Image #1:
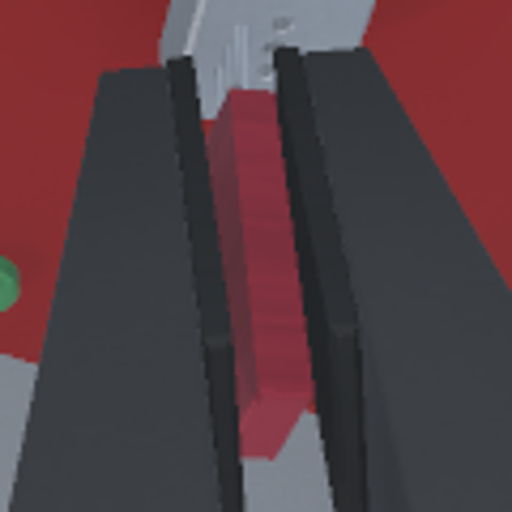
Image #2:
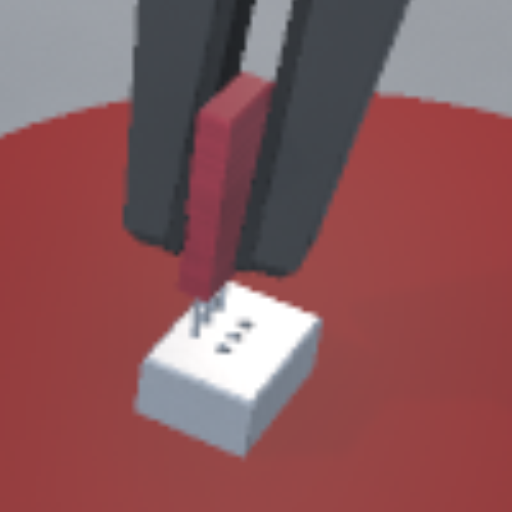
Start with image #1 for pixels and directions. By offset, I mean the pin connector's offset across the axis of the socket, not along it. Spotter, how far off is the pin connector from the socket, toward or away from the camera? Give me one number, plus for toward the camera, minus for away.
+1.0 mm

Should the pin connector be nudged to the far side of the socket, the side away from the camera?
Yes

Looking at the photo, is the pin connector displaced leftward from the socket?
Yes

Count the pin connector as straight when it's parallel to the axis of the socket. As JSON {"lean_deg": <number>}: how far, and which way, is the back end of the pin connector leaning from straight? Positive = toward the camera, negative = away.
{"lean_deg": -4.0}

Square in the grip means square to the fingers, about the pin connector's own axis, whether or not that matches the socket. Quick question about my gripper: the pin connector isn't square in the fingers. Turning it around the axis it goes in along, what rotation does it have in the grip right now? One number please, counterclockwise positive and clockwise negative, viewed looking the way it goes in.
-16.0°

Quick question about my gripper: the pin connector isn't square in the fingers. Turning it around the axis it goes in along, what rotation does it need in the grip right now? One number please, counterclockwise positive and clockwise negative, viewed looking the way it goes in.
16.0°

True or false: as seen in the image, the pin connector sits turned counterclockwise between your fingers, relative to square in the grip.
False
